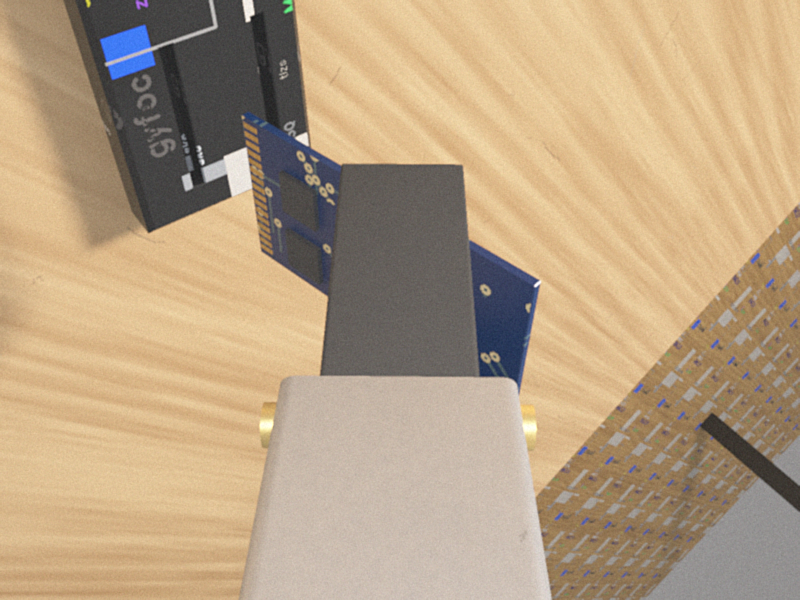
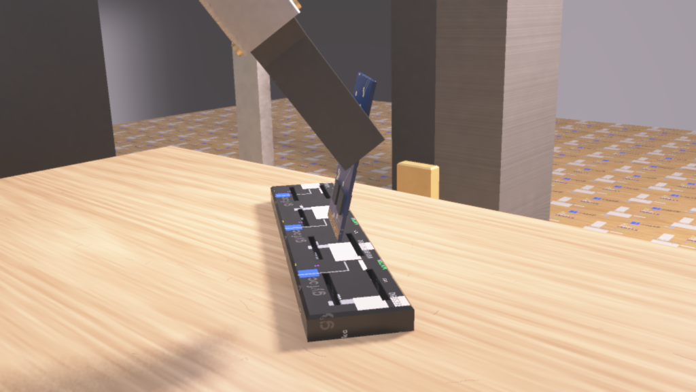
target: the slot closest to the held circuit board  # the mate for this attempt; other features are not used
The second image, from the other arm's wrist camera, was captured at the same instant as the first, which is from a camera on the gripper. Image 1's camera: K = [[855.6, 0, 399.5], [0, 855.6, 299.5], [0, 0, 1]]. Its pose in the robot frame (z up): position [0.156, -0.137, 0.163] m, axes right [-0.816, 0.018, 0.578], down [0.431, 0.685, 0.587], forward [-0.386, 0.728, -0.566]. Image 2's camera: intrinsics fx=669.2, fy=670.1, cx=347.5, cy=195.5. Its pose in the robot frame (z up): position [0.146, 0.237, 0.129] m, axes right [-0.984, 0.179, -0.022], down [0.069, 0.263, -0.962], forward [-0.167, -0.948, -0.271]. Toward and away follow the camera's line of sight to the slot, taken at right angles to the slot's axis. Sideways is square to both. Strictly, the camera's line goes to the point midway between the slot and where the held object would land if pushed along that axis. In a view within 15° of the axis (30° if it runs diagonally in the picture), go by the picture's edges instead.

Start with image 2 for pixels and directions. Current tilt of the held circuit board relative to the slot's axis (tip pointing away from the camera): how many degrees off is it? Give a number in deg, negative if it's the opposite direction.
-1
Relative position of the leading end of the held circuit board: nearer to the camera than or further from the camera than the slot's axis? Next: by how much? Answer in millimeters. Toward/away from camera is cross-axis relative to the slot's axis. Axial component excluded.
Nearer, 0.4 mm
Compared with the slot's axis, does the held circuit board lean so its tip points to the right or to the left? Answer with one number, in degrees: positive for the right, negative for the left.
-13
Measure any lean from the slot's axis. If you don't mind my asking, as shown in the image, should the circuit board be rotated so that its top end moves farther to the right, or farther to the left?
Its top end should move 13° farther to the left.
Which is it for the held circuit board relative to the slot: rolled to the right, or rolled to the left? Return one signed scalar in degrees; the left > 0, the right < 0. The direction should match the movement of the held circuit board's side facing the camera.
2
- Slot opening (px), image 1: (183, 120)
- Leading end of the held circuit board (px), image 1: (254, 186)
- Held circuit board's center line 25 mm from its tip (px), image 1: (346, 244)
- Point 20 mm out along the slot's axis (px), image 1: (227, 167)
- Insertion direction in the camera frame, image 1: [-0.58, -0.59, 0.57]
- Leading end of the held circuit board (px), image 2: (333, 228)
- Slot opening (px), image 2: (331, 287)
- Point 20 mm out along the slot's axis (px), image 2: (329, 244)
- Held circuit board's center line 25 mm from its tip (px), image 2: (346, 171)
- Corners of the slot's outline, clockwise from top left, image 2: (321, 273), (328, 272), (341, 304), (334, 305)
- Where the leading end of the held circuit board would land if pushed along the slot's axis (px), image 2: (335, 288)
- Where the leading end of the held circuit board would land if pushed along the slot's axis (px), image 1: (192, 120)
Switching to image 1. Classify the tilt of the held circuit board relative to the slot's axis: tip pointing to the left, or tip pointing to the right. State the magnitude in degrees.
Left, 11°
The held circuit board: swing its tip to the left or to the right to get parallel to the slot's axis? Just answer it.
Right
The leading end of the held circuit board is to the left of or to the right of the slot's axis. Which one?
Right
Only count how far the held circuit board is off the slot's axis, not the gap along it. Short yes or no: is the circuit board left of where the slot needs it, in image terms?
No
